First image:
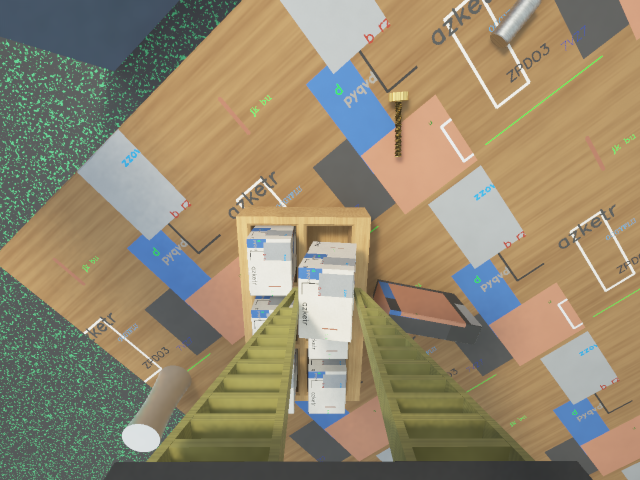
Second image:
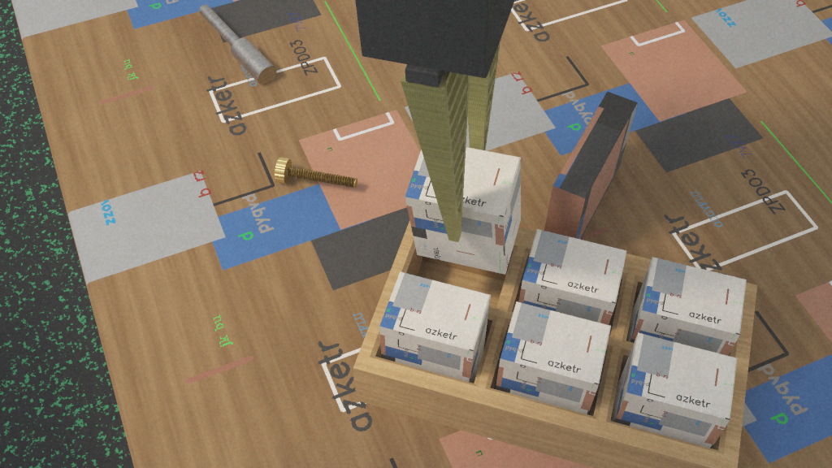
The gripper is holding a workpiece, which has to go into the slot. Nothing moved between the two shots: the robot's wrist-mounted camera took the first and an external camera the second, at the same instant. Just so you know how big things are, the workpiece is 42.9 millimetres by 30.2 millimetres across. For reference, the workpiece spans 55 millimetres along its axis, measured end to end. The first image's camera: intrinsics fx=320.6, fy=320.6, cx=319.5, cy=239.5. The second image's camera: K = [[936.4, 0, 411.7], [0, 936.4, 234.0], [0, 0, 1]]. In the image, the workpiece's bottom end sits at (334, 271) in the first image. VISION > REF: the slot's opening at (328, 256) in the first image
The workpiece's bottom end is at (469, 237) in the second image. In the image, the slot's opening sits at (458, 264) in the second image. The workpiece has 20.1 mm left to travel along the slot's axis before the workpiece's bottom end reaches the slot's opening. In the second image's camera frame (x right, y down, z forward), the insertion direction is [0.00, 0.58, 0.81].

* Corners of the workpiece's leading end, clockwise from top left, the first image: (314, 242), (355, 244), (353, 299), (313, 296)
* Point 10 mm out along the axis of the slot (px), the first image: (329, 261)
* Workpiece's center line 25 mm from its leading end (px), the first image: (330, 284)
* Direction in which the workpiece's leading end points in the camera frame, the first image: [0.13, -0.26, 0.96]
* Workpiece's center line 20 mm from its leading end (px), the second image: (467, 216)
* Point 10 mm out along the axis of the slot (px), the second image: (459, 252)
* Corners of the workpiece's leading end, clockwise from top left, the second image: (435, 203), (519, 220), (504, 273), (418, 254)
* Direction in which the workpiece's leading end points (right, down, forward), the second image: [0.10, 0.48, 0.87]
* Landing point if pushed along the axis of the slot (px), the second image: (467, 261)
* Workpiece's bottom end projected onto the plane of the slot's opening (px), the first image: (332, 260)
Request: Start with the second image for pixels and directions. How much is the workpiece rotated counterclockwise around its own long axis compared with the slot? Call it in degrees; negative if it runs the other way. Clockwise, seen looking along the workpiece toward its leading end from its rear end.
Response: 0
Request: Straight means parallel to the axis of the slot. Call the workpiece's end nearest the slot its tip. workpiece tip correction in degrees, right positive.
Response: -5
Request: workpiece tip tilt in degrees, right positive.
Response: 5
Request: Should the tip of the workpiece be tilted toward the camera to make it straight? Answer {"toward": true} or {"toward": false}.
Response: {"toward": true}
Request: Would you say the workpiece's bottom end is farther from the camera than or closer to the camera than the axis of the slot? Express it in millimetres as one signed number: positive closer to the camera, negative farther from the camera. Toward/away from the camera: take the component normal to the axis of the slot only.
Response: -2
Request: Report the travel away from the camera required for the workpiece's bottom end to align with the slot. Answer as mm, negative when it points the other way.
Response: -2
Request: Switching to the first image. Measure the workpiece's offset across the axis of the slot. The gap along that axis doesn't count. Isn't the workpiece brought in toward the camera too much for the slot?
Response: No
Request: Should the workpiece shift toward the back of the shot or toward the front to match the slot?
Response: Toward the front
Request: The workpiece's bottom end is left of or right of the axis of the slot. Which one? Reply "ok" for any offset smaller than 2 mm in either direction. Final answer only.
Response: Right
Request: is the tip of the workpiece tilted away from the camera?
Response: yes
